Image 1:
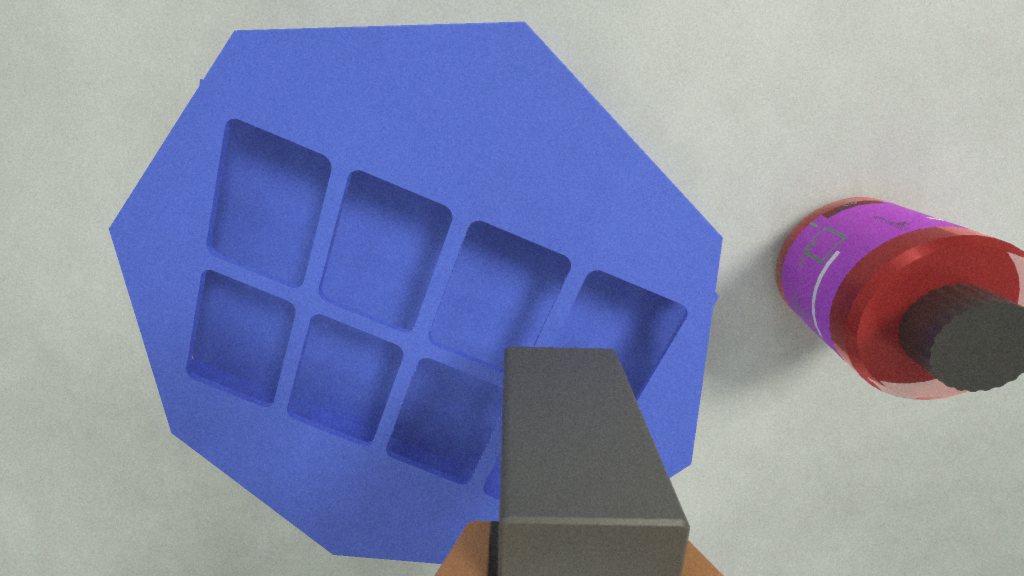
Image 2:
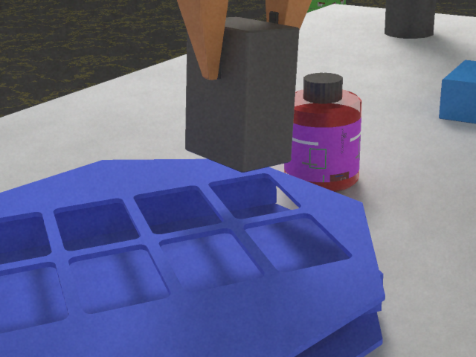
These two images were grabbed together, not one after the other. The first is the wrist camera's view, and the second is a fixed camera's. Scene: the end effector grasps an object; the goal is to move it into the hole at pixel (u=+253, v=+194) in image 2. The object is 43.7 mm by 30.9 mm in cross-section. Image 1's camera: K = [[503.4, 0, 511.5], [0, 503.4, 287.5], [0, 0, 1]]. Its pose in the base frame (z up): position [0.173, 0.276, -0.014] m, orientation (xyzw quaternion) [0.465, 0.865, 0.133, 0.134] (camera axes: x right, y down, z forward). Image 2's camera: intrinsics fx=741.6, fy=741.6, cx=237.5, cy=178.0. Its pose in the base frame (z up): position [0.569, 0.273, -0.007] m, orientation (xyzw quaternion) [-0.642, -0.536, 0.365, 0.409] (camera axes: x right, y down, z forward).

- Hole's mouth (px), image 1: [608, 348]
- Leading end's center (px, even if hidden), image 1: [556, 414]
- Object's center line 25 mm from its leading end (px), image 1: [564, 473]
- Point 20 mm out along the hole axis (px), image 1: [613, 380]
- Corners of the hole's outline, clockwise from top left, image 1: [591, 266], [692, 308], [624, 422], [532, 385]
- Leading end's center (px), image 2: [237, 155]
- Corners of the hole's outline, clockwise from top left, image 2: [206, 182], [267, 172], [303, 207], [236, 220]
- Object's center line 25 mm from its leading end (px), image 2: [239, 104]
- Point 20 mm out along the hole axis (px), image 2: [252, 158]
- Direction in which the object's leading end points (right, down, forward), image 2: [-0.04, 0.95, 0.32]
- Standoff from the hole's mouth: 28.1 mm
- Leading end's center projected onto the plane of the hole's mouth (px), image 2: [238, 209]
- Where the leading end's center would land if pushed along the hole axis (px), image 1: [558, 365]

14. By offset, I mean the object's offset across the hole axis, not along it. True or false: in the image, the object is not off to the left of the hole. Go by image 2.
False

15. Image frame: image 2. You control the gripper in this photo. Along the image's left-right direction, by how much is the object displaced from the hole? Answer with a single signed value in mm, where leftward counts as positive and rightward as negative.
+7.3 mm

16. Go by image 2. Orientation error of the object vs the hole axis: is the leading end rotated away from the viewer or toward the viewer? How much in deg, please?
5 deg toward

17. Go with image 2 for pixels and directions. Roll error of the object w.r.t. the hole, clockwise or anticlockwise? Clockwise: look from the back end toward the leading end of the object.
Anticlockwise

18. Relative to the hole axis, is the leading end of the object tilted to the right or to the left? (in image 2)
Left

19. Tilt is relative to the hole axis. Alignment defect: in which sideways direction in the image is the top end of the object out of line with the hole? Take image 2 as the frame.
Right

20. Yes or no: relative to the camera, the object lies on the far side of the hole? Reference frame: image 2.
No

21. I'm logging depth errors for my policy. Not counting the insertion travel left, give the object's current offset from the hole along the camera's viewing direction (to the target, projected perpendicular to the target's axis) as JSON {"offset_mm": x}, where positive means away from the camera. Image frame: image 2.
{"offset_mm": -16.4}

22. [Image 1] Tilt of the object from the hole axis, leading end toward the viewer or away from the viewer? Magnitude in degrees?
1 deg away

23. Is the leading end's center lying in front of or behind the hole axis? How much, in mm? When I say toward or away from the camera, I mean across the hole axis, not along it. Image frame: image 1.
5.9 mm behind

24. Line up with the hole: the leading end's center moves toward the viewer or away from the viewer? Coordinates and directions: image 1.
Toward
